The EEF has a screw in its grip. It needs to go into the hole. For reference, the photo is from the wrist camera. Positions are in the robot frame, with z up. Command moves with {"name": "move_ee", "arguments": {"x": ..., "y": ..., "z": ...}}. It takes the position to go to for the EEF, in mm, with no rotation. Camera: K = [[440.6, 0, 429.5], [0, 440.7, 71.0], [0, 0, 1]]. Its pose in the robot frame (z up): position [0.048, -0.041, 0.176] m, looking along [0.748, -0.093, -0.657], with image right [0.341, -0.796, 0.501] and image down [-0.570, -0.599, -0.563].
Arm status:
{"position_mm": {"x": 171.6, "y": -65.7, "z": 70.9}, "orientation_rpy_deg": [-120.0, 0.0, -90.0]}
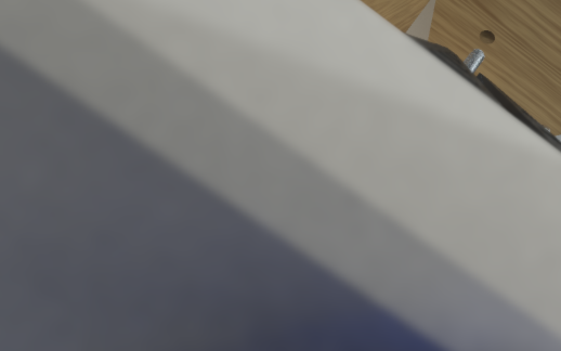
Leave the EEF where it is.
{"name": "move_ee", "arguments": {"x": 171.6, "y": -65.7, "z": 70.9}}

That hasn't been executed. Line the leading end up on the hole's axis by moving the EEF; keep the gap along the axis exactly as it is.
{"name": "move_ee", "arguments": {"x": 171.6, "y": -65.6, "z": 72.2}}
